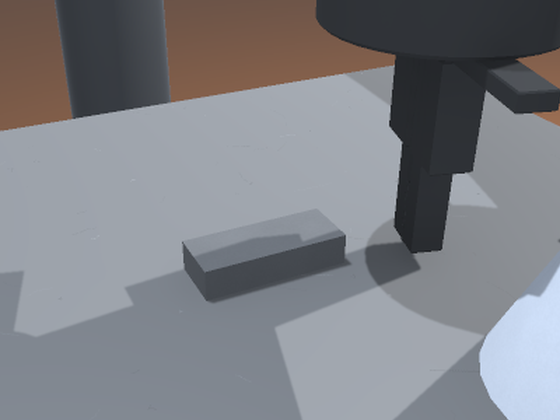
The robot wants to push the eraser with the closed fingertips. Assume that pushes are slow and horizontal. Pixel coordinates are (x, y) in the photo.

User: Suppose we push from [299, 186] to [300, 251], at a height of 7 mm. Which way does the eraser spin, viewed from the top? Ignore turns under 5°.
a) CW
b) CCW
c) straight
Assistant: a
